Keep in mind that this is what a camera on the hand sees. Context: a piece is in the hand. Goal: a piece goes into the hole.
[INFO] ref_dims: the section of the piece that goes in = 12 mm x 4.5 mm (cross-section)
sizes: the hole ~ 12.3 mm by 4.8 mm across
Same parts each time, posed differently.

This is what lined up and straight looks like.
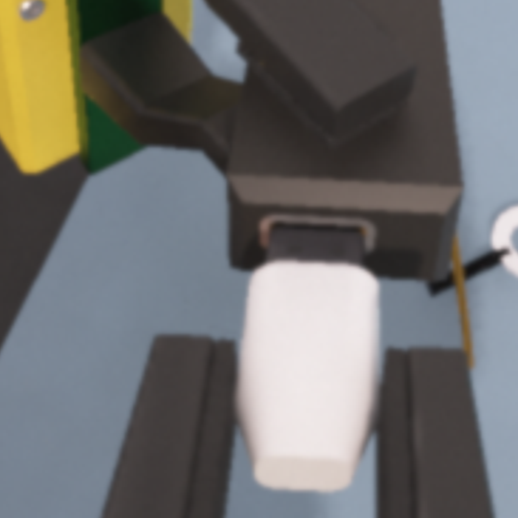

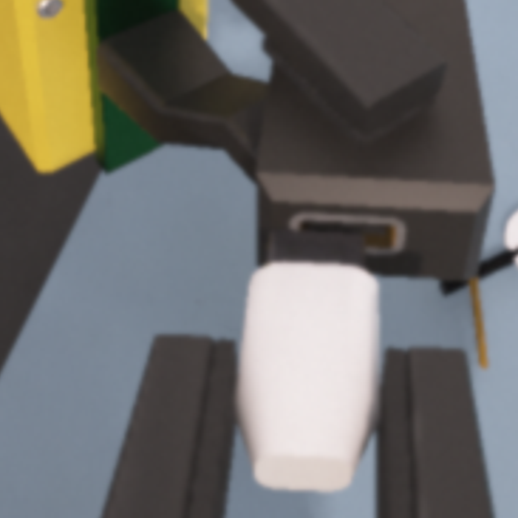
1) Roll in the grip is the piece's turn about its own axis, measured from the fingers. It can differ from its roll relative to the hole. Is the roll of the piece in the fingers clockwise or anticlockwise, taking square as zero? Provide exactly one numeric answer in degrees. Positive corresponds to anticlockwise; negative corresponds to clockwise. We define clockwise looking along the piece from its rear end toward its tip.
0

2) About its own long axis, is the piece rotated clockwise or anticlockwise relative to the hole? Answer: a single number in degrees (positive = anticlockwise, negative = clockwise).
0

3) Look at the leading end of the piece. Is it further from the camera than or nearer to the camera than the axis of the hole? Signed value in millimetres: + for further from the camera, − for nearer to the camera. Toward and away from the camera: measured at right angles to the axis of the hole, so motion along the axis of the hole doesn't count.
1
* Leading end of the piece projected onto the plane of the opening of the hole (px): x=316, y=240

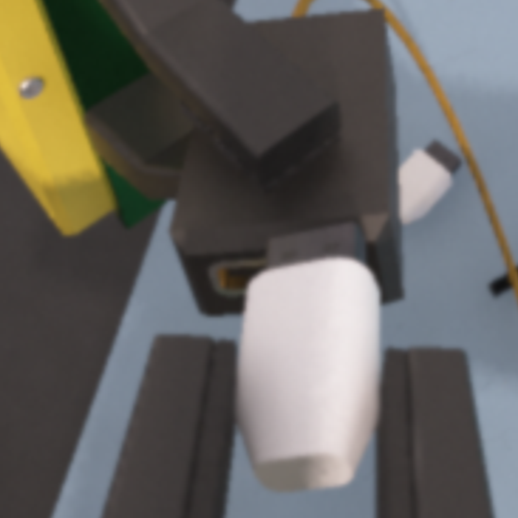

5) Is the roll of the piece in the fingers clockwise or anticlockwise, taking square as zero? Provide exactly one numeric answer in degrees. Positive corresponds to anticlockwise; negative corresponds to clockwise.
21

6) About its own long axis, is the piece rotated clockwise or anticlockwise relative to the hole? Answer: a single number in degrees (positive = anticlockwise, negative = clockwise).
10

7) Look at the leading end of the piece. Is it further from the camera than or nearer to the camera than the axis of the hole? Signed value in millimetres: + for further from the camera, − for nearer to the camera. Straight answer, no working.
-11
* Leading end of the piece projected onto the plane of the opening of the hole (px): x=317, y=227

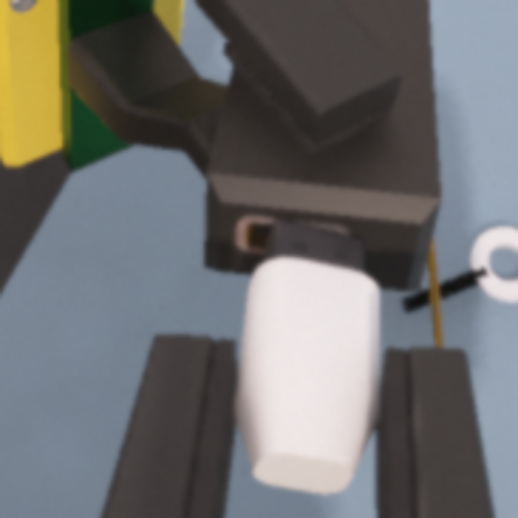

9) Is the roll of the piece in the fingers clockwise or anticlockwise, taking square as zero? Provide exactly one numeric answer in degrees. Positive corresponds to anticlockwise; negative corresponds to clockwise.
-14

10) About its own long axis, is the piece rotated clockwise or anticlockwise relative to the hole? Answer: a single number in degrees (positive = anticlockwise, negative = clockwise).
-12

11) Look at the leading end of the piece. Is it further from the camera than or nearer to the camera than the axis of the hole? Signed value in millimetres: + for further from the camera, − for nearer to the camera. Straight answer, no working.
-1
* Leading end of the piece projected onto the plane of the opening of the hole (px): x=317, y=235

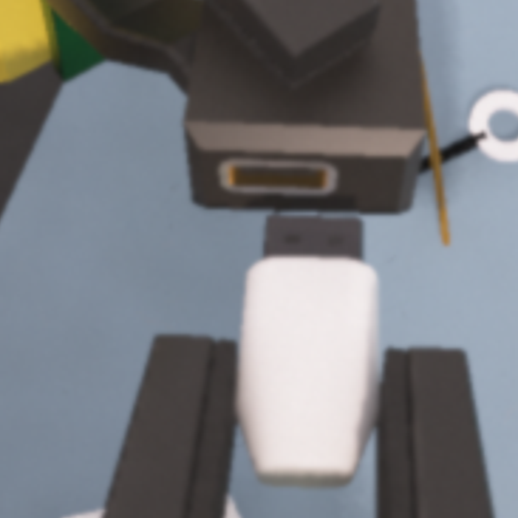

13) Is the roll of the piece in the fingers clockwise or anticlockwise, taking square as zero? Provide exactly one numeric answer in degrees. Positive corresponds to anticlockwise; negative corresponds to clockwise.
0

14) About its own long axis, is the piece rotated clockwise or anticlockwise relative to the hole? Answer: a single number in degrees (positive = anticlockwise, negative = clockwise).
0

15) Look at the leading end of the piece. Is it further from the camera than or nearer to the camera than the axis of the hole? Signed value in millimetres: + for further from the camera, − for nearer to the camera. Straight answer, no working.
3
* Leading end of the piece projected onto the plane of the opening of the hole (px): x=315, y=193

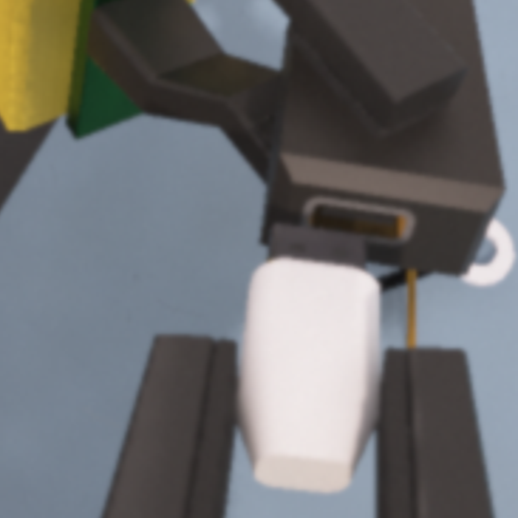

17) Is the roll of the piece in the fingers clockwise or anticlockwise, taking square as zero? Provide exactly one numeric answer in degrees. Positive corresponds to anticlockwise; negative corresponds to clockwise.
-7

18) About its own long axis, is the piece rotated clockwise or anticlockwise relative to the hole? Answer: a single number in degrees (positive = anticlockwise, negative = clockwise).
2

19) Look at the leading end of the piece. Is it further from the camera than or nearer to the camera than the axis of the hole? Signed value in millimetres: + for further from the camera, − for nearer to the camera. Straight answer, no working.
-1
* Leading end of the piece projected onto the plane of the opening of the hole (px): x=318, y=217

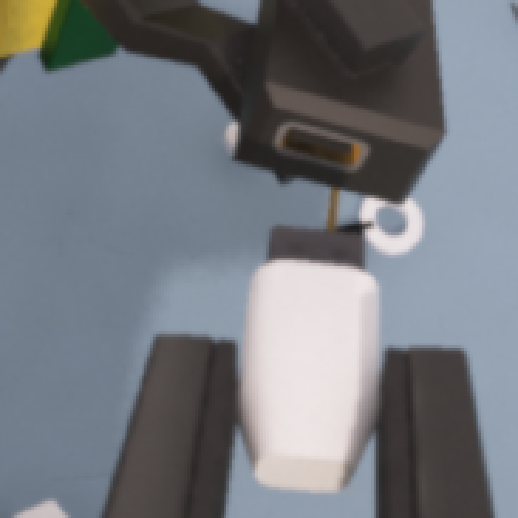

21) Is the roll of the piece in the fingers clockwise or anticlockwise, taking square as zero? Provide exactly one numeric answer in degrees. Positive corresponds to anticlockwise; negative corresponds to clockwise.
-5

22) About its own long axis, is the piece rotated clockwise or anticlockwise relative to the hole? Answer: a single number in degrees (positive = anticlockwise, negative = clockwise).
12

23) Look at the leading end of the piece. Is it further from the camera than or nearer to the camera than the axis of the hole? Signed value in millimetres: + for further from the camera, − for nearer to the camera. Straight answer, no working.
-8
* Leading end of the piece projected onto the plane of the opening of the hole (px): x=324, y=106

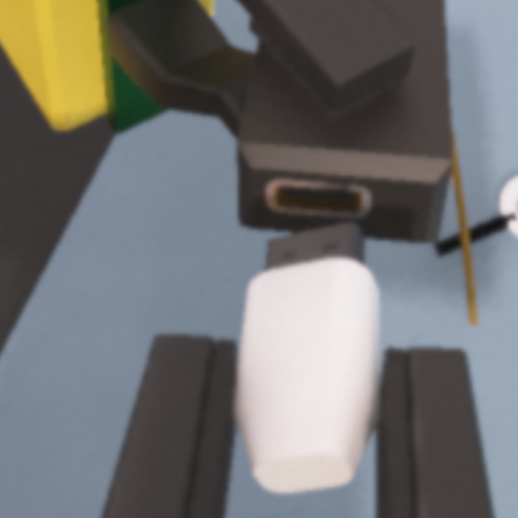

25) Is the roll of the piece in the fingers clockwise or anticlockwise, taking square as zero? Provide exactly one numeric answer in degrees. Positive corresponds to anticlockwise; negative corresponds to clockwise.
21

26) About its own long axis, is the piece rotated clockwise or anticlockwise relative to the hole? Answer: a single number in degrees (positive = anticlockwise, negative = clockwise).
21

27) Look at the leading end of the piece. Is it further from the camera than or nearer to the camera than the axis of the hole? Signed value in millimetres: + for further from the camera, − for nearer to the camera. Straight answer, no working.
-5
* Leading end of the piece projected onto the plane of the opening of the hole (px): x=323, y=175
